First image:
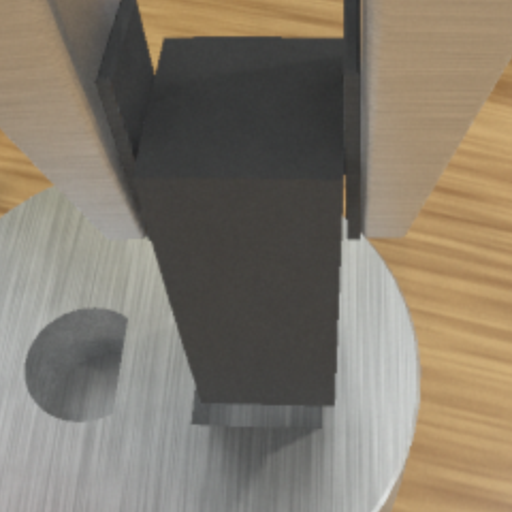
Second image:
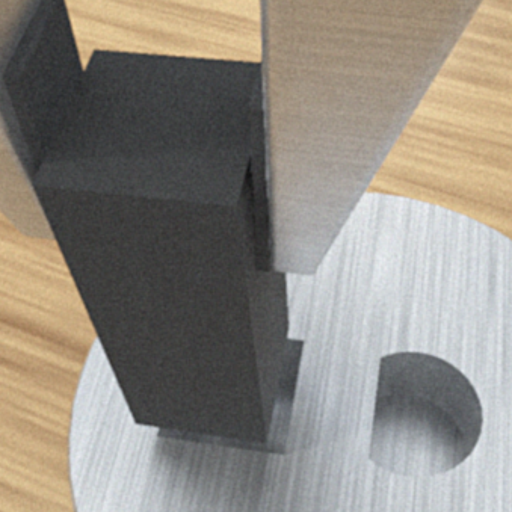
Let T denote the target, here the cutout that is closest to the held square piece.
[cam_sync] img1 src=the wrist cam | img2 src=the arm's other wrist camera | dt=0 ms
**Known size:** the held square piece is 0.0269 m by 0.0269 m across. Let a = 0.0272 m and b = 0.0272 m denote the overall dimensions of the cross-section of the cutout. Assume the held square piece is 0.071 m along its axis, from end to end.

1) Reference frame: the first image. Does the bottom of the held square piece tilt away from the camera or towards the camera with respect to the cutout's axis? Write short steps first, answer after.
If it were straight, the held square piece would be seen about 30° from end-on
It's seen about 28° from end-on
Its upper end leans 30 - 28 = 2° towards the camera, so its bottom points away from the camera
Answer: away
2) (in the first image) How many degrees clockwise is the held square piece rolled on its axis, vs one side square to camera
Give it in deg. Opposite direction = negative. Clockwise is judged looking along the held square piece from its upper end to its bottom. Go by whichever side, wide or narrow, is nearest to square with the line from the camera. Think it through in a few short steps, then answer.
Across its bottom, its midline runs from (206, 343) to (336, 346)
Square to the camera, that would run from (206, 352) to (335, 337)
So it's rolled about 9° clockwise
Answer: 9
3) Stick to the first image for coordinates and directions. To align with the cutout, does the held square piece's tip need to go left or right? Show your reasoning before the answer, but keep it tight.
Bottom at (270, 345), cutout at (259, 368)
Gap along the axis ≈ 7.9 mm
Pushed straight in, it lands at (272, 363)
Its miss has a component of 13.5 px right
Scale that way ≈ 4.65 px/mm
Offset = 13.5 / 4.65 = 2.9 mm
Answer: left
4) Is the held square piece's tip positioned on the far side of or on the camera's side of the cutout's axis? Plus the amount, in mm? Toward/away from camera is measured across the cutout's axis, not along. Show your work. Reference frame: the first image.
The first image: bottom at (270, 345), cutout at (259, 368)
The second image: bottom at (214, 374), cutout at (232, 387)
Let g be the gap along the axis, d the offset away from the first image's camera, and s the offset to the right in the first image
s ≈ 2.9 mm
In the first image it looks 4.6 mm out along the axis: 0.47 g + 0.88 d - 0.02 s = 4.6
In the second image it looks 3.3 mm out along the axis: 0.45 g - 0.87 d + 0.21 s = 3.3
Solving: g = 8.0 mm, d = 1.0 mm
Answer: 1.0 mm to the far side
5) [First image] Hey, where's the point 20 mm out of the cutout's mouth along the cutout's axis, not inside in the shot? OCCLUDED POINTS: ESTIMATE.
(253, 320)
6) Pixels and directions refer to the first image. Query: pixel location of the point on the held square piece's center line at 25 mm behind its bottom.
(263, 281)
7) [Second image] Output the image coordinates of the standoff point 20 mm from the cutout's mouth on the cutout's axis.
(222, 342)
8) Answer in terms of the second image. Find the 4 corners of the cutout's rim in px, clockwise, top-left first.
(186, 325), (304, 340), (284, 455), (156, 436)
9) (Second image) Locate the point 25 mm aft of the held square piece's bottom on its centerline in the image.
(200, 308)
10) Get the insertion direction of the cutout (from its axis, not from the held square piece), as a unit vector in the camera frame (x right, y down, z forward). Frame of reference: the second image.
[0.06, 0.54, 0.84]
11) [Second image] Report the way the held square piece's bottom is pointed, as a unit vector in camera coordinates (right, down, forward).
[0.05, 0.56, 0.82]
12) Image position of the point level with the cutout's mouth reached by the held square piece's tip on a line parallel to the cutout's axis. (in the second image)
(219, 391)
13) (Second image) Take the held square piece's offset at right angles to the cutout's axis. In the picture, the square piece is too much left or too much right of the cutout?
Too much left
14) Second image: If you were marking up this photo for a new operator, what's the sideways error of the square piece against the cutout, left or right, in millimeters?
Left, 3.1 mm
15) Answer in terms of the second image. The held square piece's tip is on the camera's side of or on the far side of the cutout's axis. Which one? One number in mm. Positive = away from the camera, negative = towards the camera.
-0.2
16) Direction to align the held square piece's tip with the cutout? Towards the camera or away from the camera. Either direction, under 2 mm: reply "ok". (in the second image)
ok
